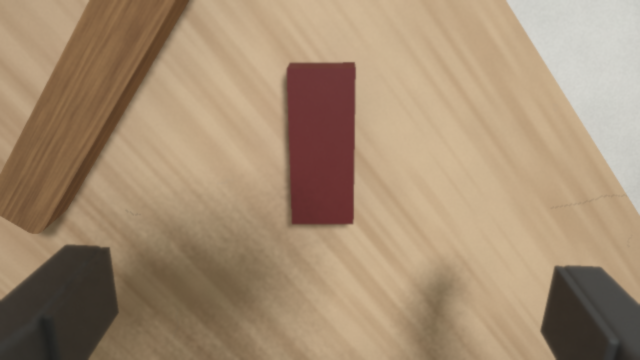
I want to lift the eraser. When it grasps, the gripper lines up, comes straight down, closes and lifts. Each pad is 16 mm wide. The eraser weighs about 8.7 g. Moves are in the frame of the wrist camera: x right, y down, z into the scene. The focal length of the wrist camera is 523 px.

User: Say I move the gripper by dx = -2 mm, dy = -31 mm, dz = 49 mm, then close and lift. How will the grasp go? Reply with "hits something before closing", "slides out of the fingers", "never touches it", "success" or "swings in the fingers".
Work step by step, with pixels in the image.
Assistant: Open fingertips: (171, 146) and (467, 157)
Their height above the table: 13 mm
Way in: clear.
Between the pads: nothing. They close 2 mm short of it.
Answer: never touches it
